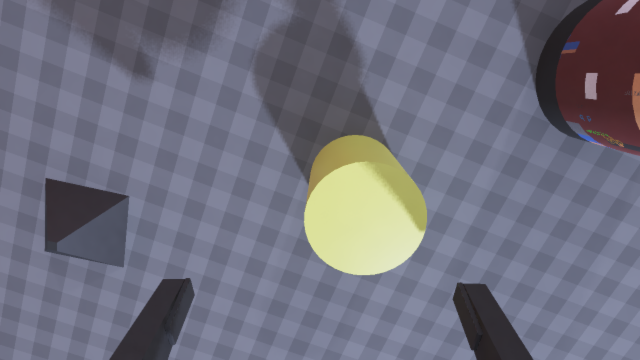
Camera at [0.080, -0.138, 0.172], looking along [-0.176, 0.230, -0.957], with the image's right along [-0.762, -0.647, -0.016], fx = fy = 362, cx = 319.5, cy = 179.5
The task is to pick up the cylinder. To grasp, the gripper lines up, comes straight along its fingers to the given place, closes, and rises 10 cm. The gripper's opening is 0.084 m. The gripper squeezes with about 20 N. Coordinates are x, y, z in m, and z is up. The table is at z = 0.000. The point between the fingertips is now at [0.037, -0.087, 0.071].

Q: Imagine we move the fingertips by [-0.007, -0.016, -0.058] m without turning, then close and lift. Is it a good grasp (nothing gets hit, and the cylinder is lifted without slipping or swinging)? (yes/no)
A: yes
